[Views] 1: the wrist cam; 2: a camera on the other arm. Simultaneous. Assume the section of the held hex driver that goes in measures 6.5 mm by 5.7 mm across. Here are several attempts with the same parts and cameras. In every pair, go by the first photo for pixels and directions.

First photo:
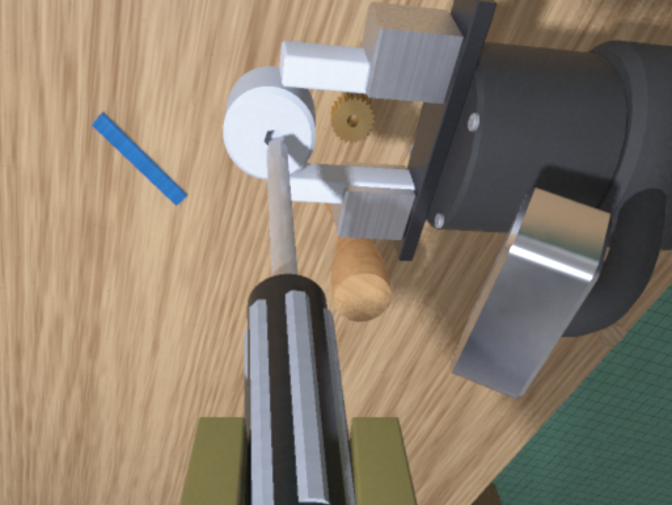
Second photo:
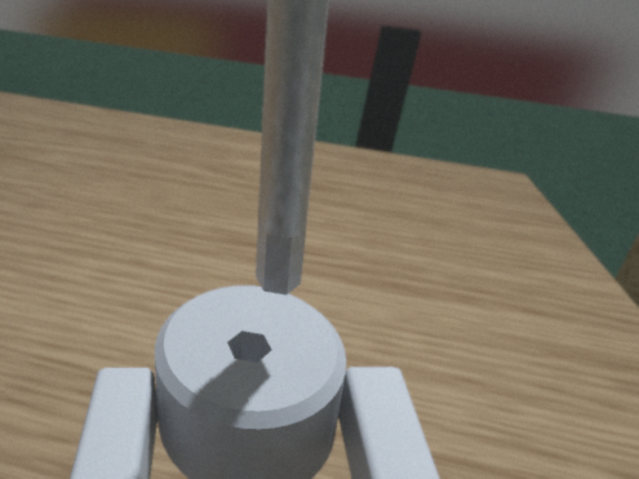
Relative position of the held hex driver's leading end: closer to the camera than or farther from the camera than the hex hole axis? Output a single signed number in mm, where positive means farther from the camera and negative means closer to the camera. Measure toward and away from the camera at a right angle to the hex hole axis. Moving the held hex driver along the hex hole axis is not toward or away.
-3.5
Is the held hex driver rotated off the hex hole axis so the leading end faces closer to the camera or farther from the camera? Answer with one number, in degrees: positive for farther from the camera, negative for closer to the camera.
-0.8

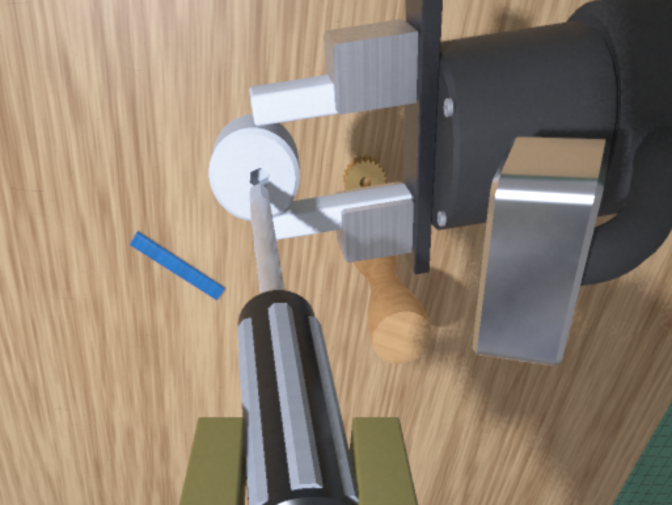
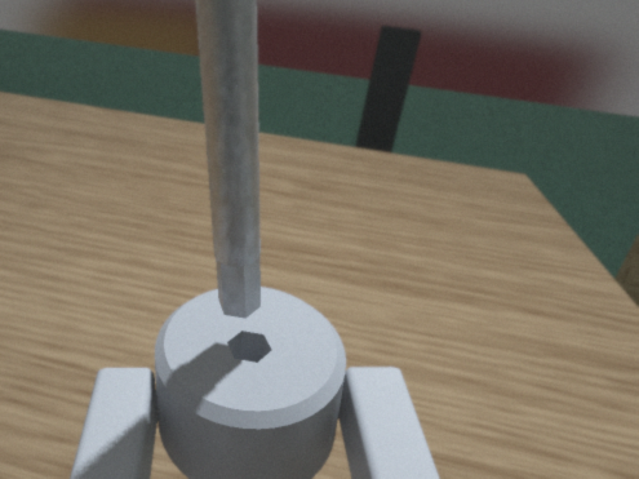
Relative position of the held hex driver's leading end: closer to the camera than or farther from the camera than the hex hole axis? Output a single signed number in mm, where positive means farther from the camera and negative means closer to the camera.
1.8
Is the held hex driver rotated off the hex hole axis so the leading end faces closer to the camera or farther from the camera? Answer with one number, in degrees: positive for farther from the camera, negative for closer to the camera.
-2.7

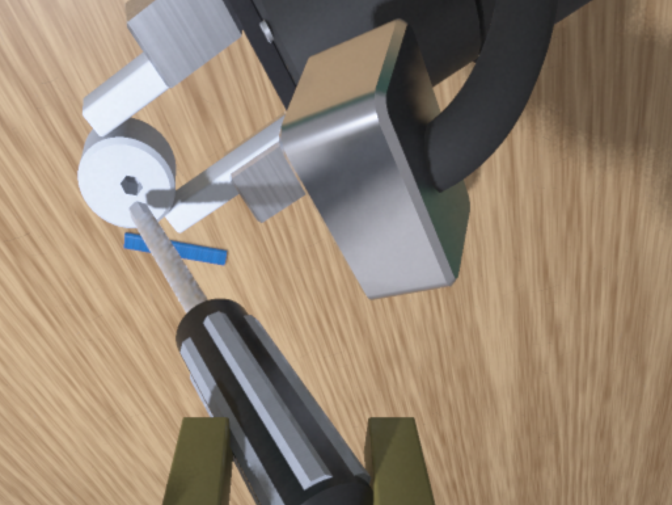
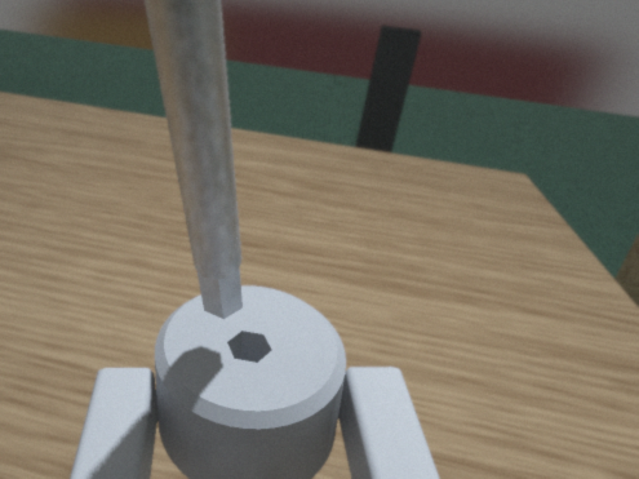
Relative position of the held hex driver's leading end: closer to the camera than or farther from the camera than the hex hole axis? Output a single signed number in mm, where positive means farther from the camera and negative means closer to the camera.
3.1
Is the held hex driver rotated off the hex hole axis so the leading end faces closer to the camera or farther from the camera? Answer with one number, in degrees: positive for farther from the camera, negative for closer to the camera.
9.7
